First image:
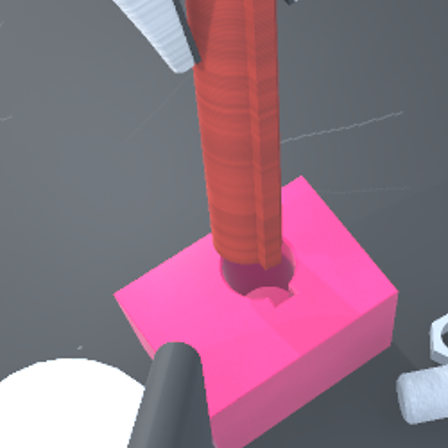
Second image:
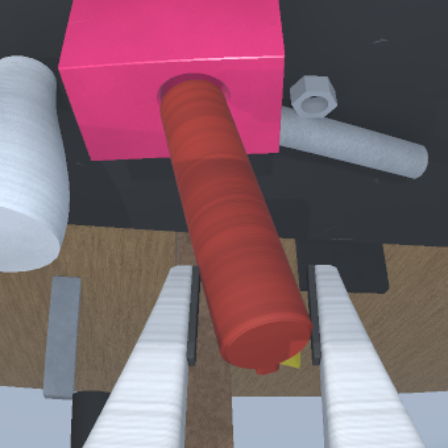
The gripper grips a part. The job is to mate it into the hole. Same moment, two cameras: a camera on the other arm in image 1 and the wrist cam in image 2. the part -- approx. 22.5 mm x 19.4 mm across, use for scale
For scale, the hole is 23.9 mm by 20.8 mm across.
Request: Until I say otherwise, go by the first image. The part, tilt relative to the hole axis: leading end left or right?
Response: left

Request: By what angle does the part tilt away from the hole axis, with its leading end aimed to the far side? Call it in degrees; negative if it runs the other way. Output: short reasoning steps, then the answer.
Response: If it were straight, the part would be seen about 30° from end-on
It's seen about 47° from end-on
Its tail end leans 47 - 30 = 17° to the far side, so its leading end points to the near side
=> -17

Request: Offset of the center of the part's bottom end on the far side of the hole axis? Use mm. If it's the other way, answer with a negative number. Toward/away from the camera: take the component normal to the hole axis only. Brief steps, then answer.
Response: The first image: leading end at (247, 242), hole at (258, 264)
The second image: leading end at (192, 105), hole at (193, 98)
Let g be the gap along the axis, d the offset away from the first image's camera, and s the offset to the right in the first image
s ≈ -1.8 mm
In the first image it looks 6.4 mm out along the axis: 0.47 g + 0.88 d + 0.01 s = 6.4
In the second image it looks 2.0 mm out along the axis: 0.75 g - 0.62 d + 0.22 s = 2.0
Solving: g = 6.4 mm, d = 3.9 mm
=> 3.9

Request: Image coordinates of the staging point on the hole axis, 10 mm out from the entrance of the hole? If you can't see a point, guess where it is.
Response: (255, 246)

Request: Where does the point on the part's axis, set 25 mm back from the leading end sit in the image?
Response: (242, 169)

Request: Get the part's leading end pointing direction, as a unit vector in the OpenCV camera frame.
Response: [-0.04, 0.58, 0.81]

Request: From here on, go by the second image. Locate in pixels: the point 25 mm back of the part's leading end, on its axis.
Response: (209, 160)

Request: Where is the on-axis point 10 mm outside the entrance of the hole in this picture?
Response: (193, 124)

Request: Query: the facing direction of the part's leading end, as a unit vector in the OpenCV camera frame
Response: [-0.26, -0.70, 0.67]

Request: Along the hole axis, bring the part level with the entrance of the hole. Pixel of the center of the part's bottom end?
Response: (192, 89)

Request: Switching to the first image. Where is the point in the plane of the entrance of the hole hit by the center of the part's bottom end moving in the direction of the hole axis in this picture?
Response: (250, 253)

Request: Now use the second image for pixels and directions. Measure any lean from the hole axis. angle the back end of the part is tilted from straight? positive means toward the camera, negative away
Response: +14°

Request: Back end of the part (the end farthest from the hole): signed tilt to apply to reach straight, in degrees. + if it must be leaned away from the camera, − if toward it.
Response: 14°
